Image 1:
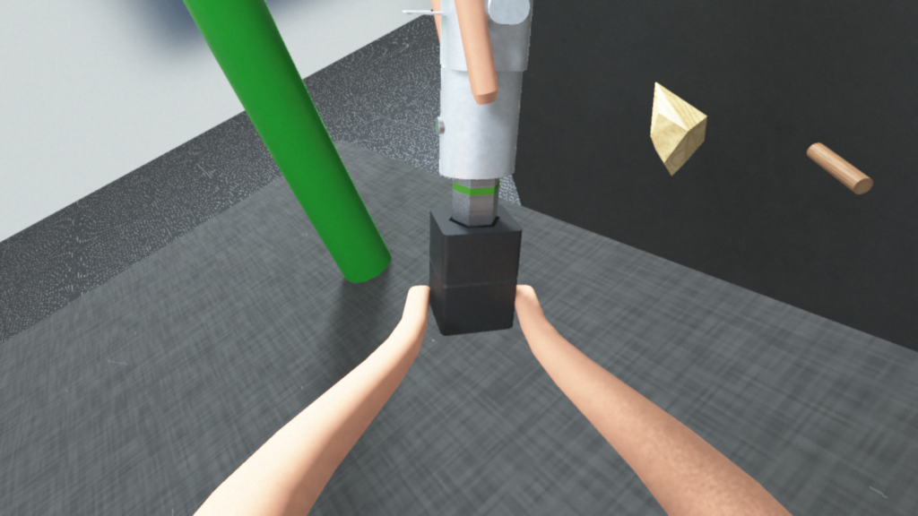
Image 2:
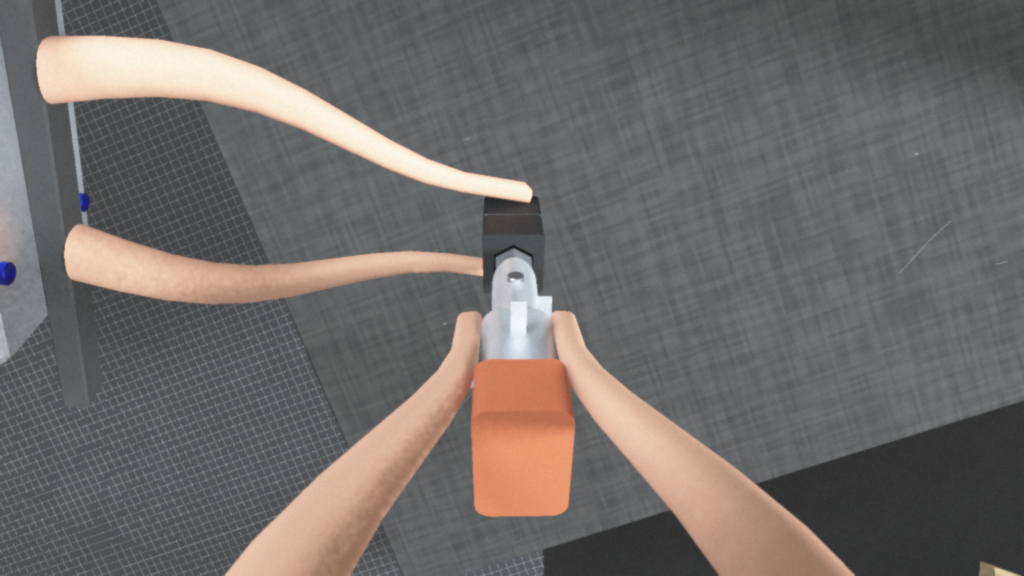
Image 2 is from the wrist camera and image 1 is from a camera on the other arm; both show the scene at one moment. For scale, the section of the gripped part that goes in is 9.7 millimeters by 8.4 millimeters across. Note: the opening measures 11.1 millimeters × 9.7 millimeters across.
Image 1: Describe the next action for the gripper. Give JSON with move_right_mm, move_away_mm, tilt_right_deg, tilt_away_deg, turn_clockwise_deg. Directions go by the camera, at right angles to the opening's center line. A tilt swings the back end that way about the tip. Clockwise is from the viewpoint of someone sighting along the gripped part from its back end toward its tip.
{"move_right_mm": 0.0, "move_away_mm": 0.0, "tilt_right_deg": 0, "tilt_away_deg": 0, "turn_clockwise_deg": 0}
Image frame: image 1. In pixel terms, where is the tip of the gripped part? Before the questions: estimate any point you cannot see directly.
(474, 217)
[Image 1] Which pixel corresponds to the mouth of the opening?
(474, 218)
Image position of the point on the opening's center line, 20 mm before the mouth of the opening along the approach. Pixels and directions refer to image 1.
(479, 121)
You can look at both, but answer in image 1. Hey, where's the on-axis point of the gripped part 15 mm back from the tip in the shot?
(478, 146)
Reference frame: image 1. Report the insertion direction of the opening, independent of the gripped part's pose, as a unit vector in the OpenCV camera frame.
[-0.03, 0.89, 0.45]
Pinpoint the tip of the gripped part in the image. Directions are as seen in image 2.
(513, 265)
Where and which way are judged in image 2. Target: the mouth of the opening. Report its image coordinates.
(513, 264)
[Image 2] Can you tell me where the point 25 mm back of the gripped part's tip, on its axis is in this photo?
(515, 325)
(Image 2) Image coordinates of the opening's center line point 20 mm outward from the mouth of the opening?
(515, 311)
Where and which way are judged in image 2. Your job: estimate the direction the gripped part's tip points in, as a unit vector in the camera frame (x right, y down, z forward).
[-0.02, -0.53, 0.85]
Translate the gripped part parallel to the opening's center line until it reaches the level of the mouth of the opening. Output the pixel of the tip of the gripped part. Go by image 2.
(513, 264)
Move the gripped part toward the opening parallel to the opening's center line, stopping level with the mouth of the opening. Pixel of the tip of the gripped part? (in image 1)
(474, 218)
